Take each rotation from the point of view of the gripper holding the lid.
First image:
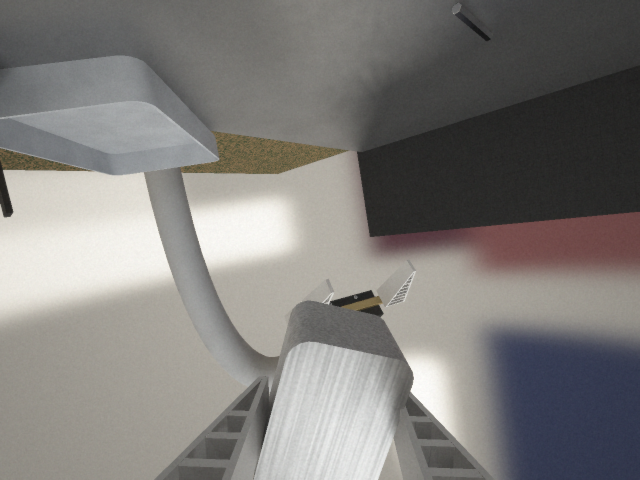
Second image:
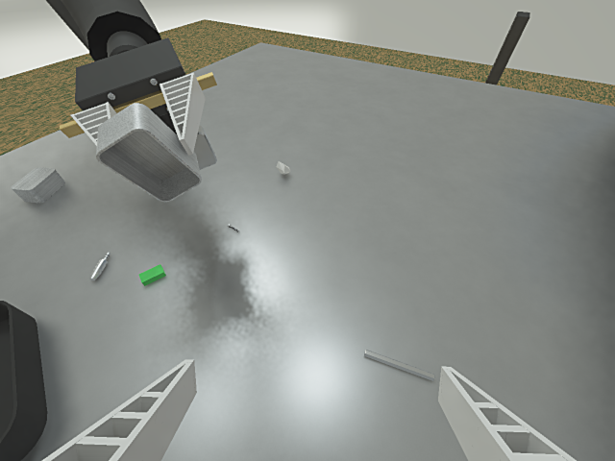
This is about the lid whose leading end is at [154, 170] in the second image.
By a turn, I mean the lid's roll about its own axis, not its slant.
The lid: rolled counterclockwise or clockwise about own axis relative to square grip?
clockwise
